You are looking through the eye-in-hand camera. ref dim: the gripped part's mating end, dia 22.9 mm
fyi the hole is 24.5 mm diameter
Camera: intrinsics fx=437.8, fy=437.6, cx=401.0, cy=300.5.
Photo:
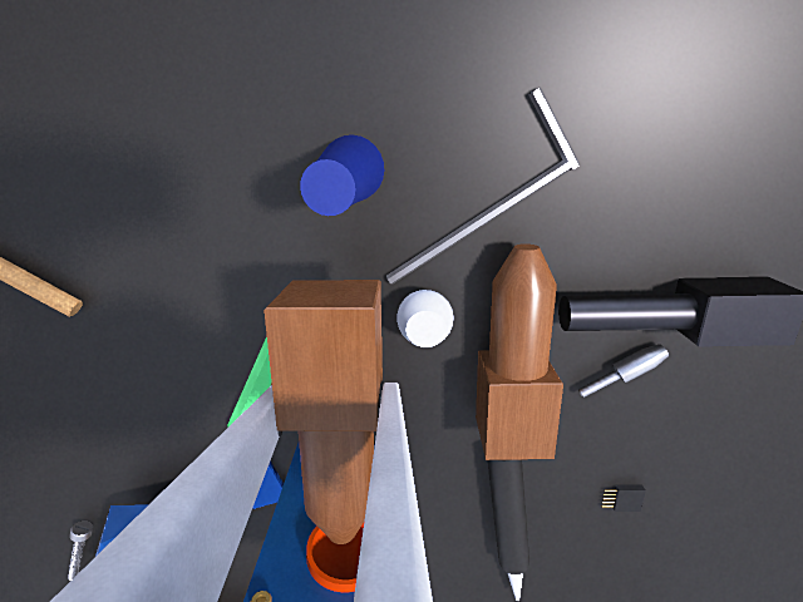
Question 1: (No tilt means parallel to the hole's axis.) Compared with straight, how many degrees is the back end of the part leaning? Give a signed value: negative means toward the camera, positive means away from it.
+5°
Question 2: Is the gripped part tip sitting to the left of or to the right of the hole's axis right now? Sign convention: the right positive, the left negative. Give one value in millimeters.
-2.0
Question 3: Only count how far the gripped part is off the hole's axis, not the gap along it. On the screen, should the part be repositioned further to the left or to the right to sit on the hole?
It should be repositioned further to the right.
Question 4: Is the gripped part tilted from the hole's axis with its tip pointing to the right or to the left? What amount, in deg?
5 degrees right
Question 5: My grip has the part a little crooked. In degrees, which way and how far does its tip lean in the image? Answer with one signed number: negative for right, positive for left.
-5°
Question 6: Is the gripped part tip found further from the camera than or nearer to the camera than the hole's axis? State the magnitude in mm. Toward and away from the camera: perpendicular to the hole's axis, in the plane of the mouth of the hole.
1.2 mm nearer
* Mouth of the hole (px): (347, 545)
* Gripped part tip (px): (342, 533)
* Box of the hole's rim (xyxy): [311, 516, 382, 579]
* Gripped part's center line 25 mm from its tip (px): (338, 471)
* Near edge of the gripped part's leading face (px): (341, 544)
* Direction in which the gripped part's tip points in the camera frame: [0.00, 0.95, 0.30]
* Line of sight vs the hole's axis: 39 degrees
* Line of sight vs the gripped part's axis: 45 degrees
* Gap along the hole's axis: 7.1 mm
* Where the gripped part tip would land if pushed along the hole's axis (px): (341, 548)
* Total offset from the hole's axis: 2.3 mm
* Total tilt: 7 degrees
